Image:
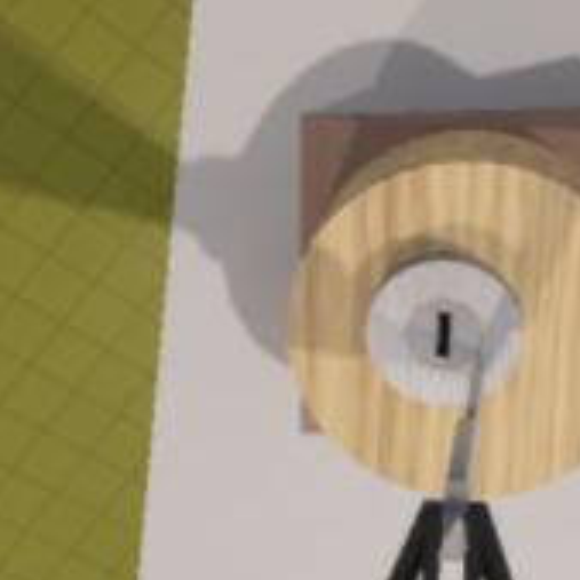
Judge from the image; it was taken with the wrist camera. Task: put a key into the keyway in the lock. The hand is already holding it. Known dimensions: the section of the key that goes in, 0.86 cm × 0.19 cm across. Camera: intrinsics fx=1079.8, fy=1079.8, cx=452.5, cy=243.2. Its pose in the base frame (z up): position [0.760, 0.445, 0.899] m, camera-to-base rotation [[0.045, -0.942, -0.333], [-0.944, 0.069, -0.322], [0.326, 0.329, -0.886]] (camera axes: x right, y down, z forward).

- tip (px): [480, 361]
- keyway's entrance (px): [443, 334]
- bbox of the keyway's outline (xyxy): [436, 311, 451, 357]
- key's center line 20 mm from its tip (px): [467, 442]
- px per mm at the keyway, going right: 5.5
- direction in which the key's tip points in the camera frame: [0.13, -0.59, 0.80]
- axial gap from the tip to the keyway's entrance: 0.6 mm
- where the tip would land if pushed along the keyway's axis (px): [480, 359]
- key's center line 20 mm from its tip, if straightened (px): [479, 414]
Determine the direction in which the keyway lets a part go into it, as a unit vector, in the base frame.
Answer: [0.00, -0.36, -0.93]
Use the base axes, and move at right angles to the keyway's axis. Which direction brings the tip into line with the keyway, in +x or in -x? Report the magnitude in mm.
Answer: 4.6 mm +x
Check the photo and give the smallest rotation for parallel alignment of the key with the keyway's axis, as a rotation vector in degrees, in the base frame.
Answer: [5, 16, -6]
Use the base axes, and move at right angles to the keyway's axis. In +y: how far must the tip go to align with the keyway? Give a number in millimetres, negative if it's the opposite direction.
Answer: 6.4
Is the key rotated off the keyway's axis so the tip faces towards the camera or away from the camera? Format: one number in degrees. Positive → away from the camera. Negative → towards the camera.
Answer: -17
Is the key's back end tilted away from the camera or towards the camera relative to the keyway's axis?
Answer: away
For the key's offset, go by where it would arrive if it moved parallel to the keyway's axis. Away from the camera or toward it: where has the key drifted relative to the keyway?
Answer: Away from it
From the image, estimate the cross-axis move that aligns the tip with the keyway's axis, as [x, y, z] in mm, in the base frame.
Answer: [4.6, 6.4, -2.5]
